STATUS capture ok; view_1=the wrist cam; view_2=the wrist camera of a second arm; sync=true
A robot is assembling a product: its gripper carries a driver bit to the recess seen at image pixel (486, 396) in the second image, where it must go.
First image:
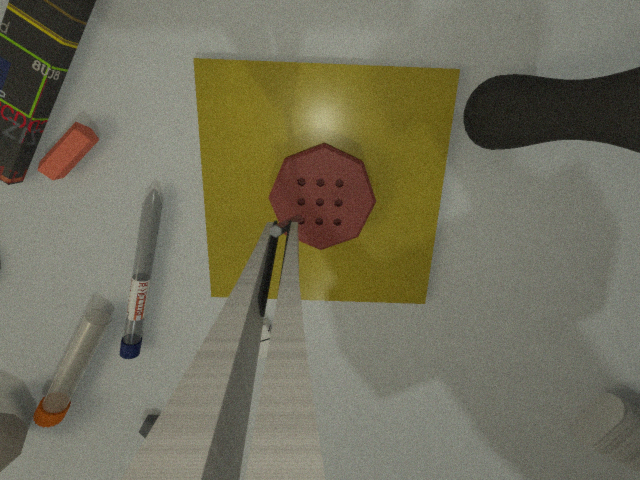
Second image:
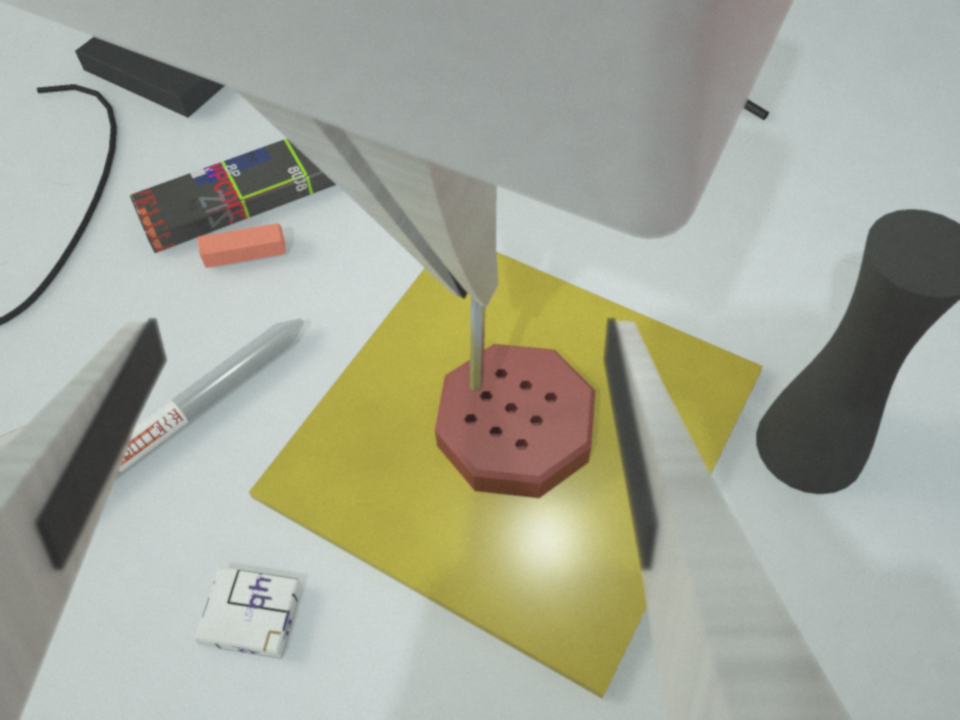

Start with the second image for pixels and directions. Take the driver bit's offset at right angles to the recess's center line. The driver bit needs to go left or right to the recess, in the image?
Right
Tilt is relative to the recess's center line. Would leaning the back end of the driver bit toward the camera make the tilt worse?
No
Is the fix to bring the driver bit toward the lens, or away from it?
Away from the lens, 4.1 mm.
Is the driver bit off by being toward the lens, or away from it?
Toward the lens, 4.1 mm.
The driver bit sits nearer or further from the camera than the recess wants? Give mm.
Nearer, 4.1 mm.
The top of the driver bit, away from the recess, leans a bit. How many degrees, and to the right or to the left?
3° to the right
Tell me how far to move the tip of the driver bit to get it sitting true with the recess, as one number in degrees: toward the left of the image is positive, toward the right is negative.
-3°
